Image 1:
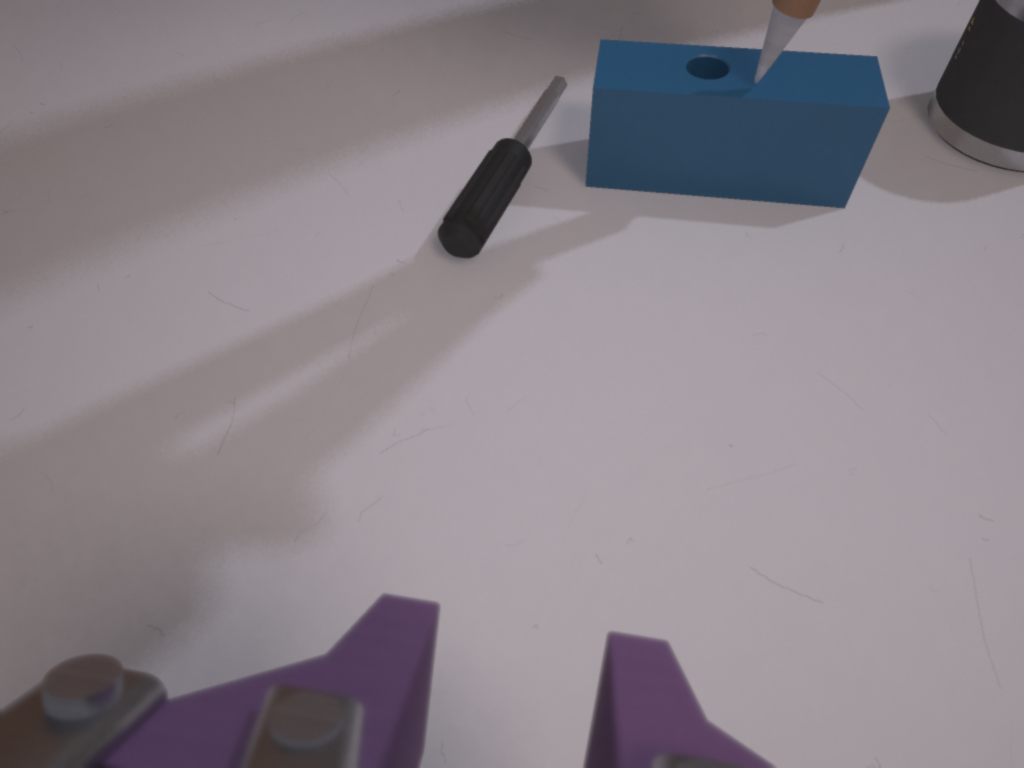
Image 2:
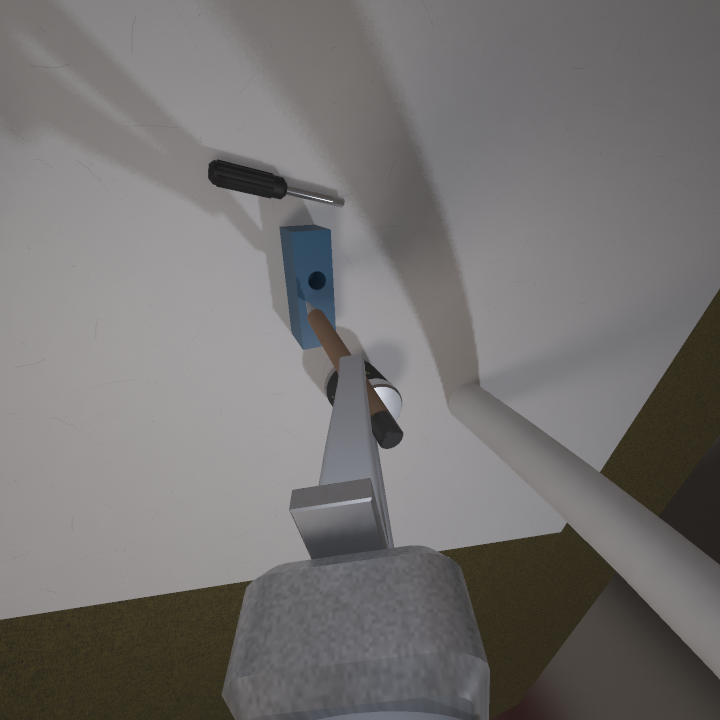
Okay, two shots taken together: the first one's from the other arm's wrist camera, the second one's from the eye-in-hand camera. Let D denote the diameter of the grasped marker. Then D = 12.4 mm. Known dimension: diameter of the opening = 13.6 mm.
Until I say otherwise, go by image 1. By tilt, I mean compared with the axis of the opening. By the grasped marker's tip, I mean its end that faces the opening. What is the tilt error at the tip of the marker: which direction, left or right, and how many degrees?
Left, 10.5°
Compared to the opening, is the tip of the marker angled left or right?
Left.
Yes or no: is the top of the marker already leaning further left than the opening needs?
no
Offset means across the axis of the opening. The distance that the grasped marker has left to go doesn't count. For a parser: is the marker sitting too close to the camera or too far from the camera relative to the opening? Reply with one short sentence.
It is too close to the camera.
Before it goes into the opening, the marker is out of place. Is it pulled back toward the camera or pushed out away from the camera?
Pulled back
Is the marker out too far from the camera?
No
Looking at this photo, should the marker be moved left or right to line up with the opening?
It should be moved left.
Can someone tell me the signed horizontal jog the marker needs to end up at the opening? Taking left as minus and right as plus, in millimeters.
-15.7 mm
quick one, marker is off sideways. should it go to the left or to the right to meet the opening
to the left
